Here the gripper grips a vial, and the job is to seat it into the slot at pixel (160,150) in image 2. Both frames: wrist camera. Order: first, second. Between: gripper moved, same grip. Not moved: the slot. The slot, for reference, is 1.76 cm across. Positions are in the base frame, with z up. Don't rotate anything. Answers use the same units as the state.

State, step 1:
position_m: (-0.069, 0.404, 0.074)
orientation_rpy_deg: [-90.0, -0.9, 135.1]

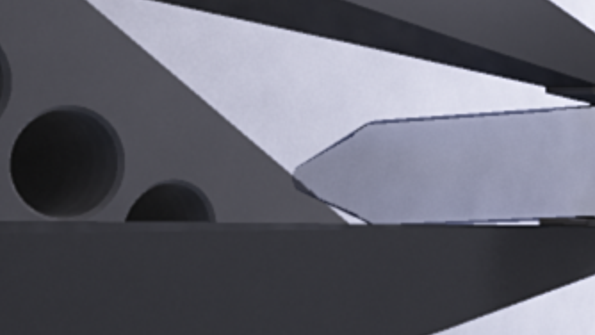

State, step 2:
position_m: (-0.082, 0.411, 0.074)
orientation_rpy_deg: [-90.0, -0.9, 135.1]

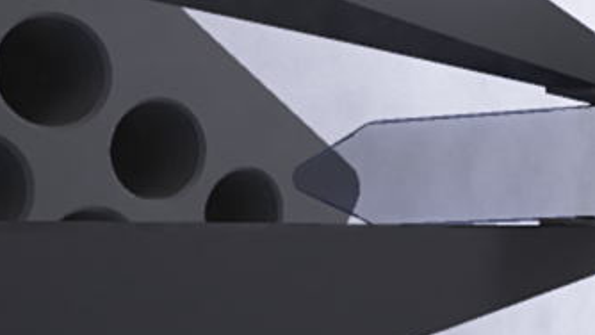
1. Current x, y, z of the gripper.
(-0.082, 0.411, 0.074)
